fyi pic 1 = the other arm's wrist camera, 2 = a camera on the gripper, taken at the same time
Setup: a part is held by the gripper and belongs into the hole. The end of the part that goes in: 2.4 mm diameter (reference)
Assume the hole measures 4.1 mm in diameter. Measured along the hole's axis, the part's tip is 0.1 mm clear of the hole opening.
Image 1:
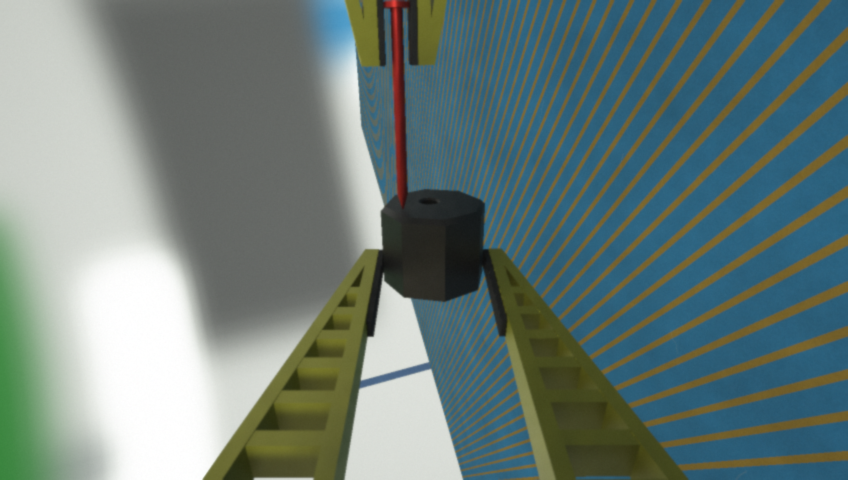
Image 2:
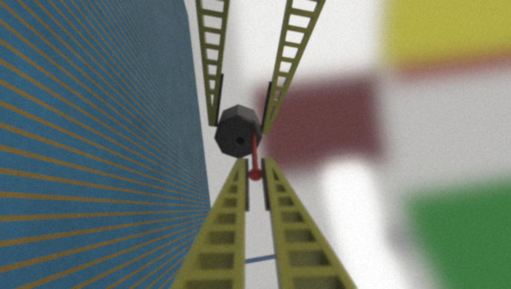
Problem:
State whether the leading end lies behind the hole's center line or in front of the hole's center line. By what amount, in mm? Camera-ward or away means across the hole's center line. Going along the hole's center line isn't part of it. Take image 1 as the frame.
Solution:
in front, 6 mm

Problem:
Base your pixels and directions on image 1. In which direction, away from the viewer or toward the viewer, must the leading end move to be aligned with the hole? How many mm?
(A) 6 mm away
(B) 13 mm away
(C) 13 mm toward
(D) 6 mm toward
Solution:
A

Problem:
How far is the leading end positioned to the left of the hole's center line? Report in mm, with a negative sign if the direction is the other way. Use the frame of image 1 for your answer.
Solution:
6

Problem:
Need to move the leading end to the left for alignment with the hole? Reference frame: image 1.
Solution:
no

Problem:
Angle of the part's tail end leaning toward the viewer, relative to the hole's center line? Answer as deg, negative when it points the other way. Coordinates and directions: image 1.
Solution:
0
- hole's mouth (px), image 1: [429, 201]
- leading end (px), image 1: [403, 208]
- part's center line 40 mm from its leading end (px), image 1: [396, 8]
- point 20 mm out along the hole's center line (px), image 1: [428, 113]
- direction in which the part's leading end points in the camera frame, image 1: [0.01, 0.92, 0.39]
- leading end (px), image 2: [253, 132]
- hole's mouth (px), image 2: [239, 141]
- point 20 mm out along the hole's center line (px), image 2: [238, 159]
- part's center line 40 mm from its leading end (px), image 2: [255, 173]
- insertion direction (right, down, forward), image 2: [-0.03, -0.42, 0.91]
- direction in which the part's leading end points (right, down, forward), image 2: [-0.03, -0.42, 0.91]
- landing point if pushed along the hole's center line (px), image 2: [253, 132]
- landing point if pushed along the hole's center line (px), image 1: [403, 209]
